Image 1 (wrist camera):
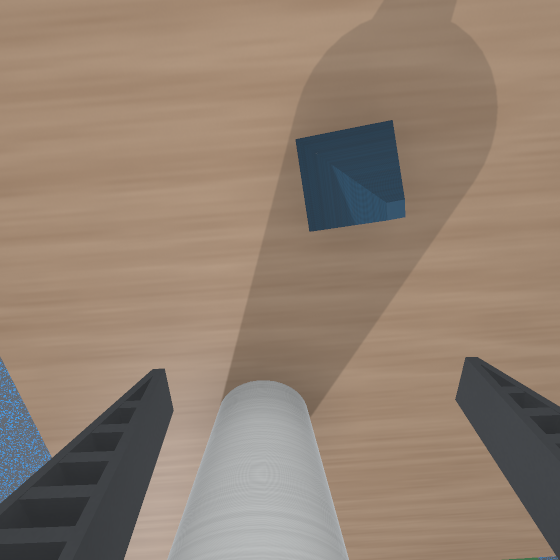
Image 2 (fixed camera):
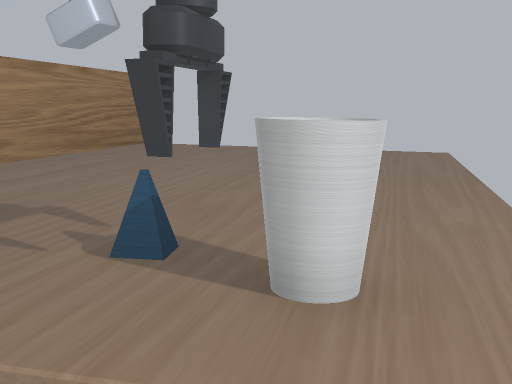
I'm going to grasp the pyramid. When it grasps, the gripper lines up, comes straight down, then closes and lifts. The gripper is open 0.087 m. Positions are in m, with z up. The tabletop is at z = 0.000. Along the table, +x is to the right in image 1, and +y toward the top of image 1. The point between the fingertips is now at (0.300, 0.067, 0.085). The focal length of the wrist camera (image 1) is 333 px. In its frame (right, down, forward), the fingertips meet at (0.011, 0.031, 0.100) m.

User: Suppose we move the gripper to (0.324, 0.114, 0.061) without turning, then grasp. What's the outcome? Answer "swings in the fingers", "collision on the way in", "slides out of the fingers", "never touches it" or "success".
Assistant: success

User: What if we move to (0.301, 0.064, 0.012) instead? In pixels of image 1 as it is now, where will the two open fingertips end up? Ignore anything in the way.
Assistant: (213, 291) and (386, 285)

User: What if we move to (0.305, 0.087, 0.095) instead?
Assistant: (167, 354) and (516, 341)

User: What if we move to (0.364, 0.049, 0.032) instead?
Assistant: (343, 338) and (527, 332)

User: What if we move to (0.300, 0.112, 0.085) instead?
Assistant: (144, 245) and (500, 233)
